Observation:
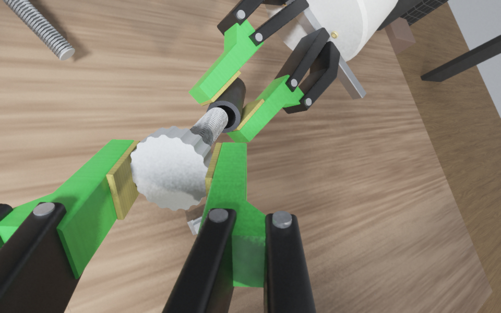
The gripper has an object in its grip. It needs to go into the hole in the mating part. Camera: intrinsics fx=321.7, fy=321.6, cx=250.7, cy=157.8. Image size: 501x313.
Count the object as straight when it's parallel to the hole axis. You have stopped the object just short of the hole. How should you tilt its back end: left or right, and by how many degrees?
Right, 8°

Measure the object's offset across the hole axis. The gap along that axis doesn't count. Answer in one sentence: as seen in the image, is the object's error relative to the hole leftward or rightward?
Its error is leftward.

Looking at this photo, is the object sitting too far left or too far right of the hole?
It's sitting too far left.

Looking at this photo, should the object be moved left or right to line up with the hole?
It should be moved right.

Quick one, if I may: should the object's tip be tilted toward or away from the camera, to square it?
Toward

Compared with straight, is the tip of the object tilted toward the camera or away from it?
The tip is tilted 3° away from the camera.

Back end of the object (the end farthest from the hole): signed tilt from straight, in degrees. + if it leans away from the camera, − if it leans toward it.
-3°
